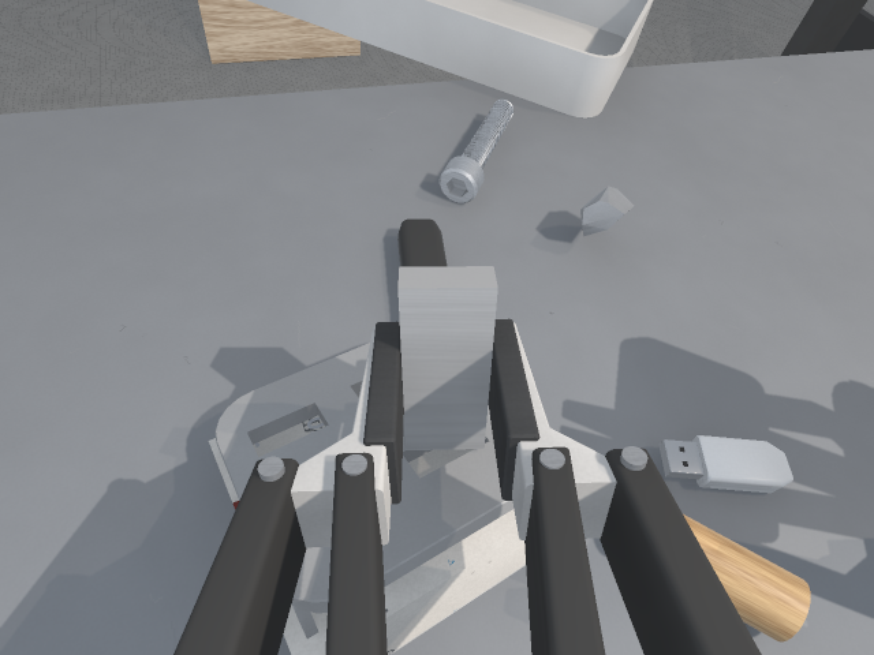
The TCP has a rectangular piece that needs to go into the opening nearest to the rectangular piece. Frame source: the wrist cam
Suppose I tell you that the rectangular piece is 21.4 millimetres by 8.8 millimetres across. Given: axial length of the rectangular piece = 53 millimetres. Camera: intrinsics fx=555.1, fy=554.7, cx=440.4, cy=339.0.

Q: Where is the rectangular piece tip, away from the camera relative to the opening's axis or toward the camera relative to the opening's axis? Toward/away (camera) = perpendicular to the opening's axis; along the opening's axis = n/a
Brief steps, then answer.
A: Tip at [444, 437], opening at [445, 446]
Gap along the axis ≈ 2.1 mm
Pushed straight in, it lands at [444, 442]
Its miss has a component of 4.8 px away from the camera
Scale that way ≈ 2.82 px/mm
Offset = 4.8 / 2.82 = 1.7 mm
Answer: away
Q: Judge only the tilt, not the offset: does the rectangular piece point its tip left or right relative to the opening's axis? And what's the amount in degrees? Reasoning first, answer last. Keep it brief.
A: Tip at [444, 437]
50 mm back along its center line: [447, 286]
If it were straight, that would be at [437, 290]
The difference has a component of 9.8 px right
At about 4.51 px/mm, that's 9.8 / 4.51 = 2.2 mm
Its rear end leans asin(2.2 / 50) = 3° that way, so its tip points left
Answer: left, 3°
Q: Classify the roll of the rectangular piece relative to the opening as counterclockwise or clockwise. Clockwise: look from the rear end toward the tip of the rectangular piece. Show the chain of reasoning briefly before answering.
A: Across its tip, its midline runs from [406, 438] to [482, 436]
Matched to the opening, that would run from [411, 453] to [476, 422]
So it's rolled about 30° clockwise
Answer: clockwise
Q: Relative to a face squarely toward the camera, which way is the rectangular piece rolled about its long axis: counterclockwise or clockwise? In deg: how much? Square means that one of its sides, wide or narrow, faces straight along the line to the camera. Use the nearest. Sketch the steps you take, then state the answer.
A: Across its tip, its midline runs from [406, 438] to [482, 436]
Square to the camera, that would run from [406, 436] to [482, 438]
So it's rolled about 3° counterclockwise
Answer: counterclockwise, 3°
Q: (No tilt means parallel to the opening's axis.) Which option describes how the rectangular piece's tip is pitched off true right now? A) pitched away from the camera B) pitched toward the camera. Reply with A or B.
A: B
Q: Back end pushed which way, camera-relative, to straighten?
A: Toward the camera.
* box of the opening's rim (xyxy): [401, 418, 489, 478]
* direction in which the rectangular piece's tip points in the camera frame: [-0.01, 0.78, 0.62]
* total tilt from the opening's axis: 3°
